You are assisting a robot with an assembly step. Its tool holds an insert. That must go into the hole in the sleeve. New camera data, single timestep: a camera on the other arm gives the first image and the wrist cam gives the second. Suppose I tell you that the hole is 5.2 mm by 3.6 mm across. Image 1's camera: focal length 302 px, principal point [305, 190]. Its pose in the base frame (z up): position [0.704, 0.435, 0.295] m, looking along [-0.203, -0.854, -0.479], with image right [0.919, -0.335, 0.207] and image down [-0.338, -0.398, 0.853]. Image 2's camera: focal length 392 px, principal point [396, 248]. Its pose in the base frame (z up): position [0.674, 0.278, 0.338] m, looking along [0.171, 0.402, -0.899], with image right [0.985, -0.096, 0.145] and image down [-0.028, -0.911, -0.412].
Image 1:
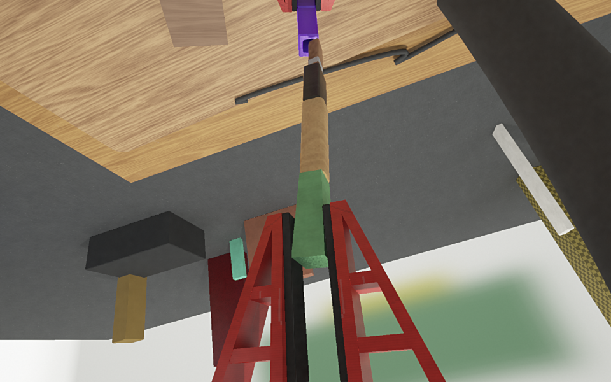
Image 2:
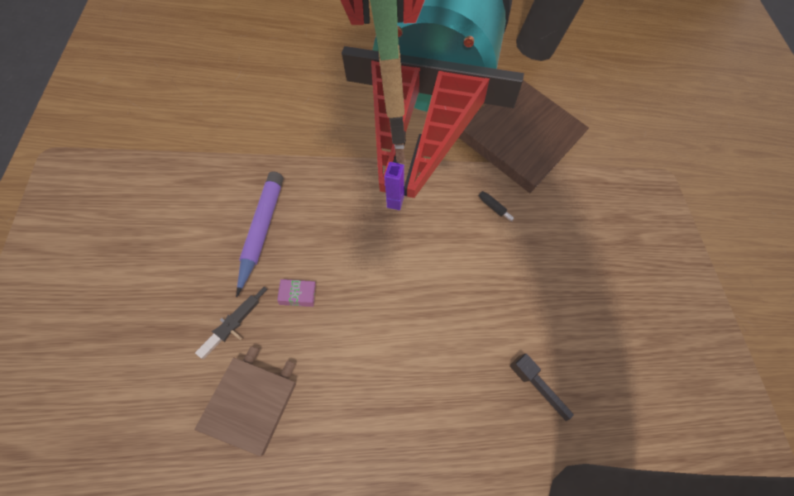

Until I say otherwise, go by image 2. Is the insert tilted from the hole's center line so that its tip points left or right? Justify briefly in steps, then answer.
Tip at [400, 159]
50 mm back along its center line: [388, 44]
If it were straight, that would be at [399, 43]
The difference has a component of 11.0 px left
At about 3.53 px/mm, that's 11.0 / 3.53 = 3.1 mm
Its rear end leans asin(3.1 / 50) = 4° that way, so its tip points right
Answer: right
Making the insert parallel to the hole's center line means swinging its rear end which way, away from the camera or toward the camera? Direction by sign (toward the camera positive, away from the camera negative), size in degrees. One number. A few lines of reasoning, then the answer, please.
If it were straight, the insert would be seen about 40° from end-on
It's seen about 40° from end-on
Its rear end leans 40 - 40 = 0°
Answer: 0
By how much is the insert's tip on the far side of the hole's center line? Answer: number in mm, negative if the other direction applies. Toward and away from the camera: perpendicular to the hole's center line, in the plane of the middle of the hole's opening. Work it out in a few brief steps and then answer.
Image 2: tip at [400, 159], hole at [394, 170]
Image 1: tip at [315, 44], hole at [308, 46]
Let g be the gap along the axis, d the offset away from image 2's camera, and s the offset to the right in image 2
s ≈ 2.7 mm
In image 2 it looks 4.0 mm out along the axis: 0.62 g + 0.78 d - 0.01 s = 4.0
In image 1 it looks -0.3 mm out along the axis: 0.58 g - 0.8 d - 0.16 s = -0.3
Solving: g = 3.5 mm, d = 2.4 mm
Answer: 2.4
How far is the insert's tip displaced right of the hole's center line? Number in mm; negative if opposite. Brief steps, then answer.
Tip at [400, 159], hole at [394, 170]
Gap along the axis ≈ 3.5 mm
Pushed straight in, it lands at [400, 165]
Its miss has a component of 6.6 px right
Scale that way ≈ 2.48 px/mm
Offset = 6.6 / 2.48 = 2.7 mm
Answer: 2.7
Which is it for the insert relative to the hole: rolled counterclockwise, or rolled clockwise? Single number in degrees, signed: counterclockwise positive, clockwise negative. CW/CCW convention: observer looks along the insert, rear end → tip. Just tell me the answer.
18
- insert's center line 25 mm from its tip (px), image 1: [315, 105]
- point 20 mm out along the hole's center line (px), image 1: [311, 90]
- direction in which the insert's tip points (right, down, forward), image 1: [0.02, -0.88, 0.47]
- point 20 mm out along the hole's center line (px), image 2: [393, 134]
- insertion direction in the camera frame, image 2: [0.02, 0.46, 0.89]
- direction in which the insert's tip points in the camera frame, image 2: [0.08, 0.45, 0.89]
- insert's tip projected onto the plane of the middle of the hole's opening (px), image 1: [314, 37]
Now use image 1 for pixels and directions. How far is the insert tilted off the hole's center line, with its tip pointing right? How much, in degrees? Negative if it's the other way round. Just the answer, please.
3
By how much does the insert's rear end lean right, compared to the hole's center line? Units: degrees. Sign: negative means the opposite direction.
-3
